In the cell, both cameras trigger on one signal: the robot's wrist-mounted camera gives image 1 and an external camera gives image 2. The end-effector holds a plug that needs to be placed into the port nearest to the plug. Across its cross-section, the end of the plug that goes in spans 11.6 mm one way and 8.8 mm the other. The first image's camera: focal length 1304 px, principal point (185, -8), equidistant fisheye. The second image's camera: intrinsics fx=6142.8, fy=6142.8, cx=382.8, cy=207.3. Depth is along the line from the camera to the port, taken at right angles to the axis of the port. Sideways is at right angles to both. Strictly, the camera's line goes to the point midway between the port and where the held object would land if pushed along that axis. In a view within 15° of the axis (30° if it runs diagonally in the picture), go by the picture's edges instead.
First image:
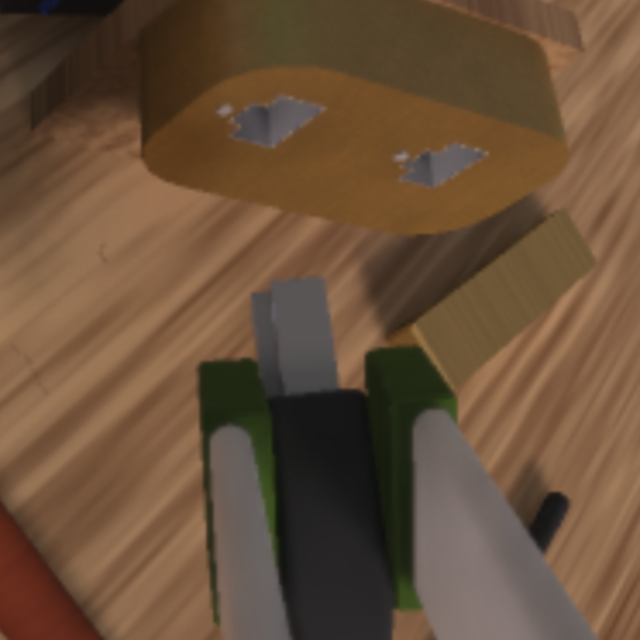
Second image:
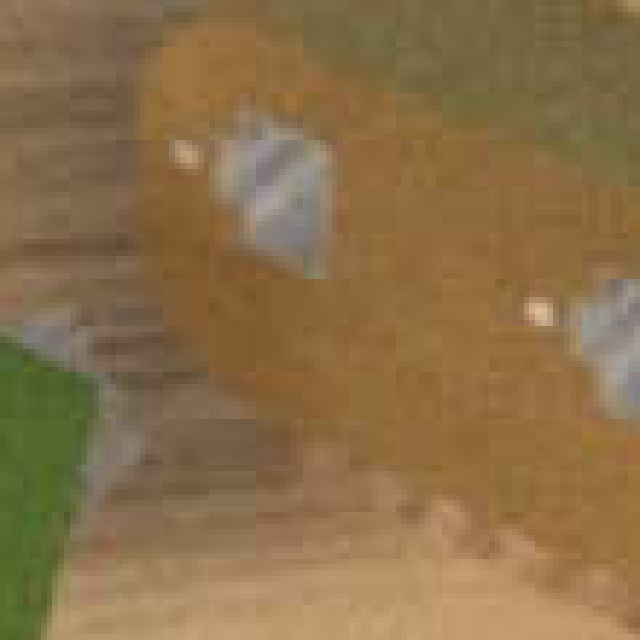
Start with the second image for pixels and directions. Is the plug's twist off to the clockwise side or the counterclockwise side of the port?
counterclockwise
